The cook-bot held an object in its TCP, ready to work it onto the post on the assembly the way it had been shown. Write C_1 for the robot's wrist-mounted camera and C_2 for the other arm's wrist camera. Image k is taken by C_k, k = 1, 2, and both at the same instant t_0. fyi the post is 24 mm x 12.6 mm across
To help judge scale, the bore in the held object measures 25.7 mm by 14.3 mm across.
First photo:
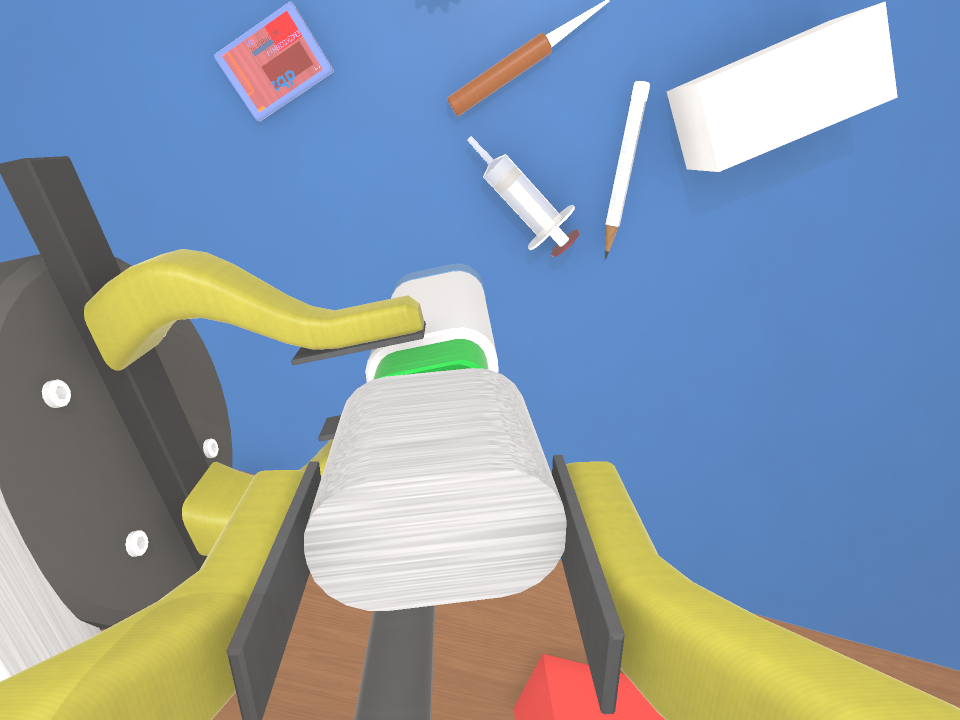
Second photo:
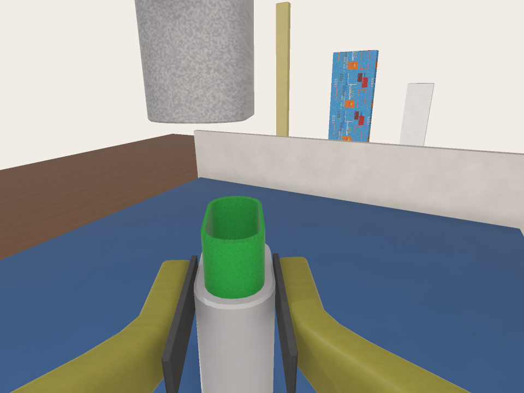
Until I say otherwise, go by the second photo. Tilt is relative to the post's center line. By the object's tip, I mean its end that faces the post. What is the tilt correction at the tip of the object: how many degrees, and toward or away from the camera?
2° away from the camera

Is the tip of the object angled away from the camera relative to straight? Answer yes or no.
no

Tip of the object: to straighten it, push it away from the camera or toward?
Away

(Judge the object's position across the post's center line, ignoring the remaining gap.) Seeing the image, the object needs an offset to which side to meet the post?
The right

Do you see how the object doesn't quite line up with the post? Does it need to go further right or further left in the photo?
It needs to go further right.

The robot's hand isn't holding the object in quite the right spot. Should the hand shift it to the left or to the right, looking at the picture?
It should shift it to the right.

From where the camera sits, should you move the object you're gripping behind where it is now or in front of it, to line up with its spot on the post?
In front

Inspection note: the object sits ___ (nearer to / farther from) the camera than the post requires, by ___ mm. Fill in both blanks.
Farther from, 3.0 mm

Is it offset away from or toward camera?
Away
